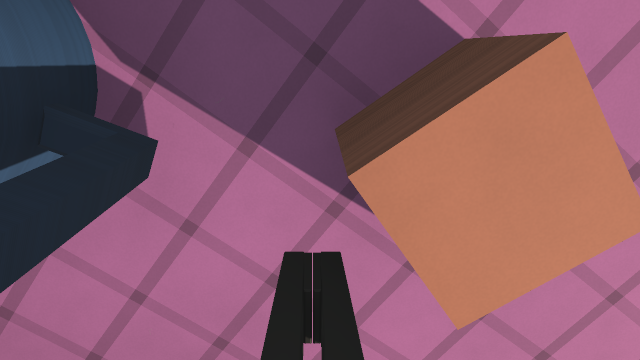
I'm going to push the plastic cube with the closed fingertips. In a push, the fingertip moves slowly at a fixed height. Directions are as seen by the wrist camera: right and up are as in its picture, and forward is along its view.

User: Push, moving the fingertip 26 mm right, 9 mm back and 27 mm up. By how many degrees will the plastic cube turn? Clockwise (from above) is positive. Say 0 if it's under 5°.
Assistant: 21
